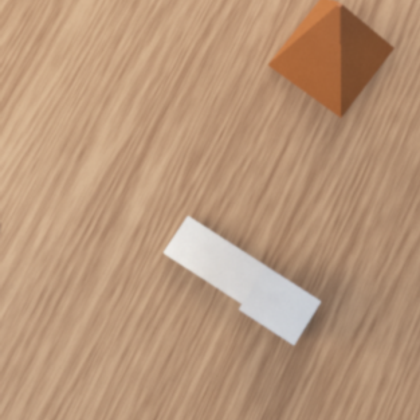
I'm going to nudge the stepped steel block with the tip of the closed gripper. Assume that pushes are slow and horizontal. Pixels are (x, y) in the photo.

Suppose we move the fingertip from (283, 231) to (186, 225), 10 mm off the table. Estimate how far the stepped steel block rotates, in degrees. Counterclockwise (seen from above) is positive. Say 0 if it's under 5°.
15
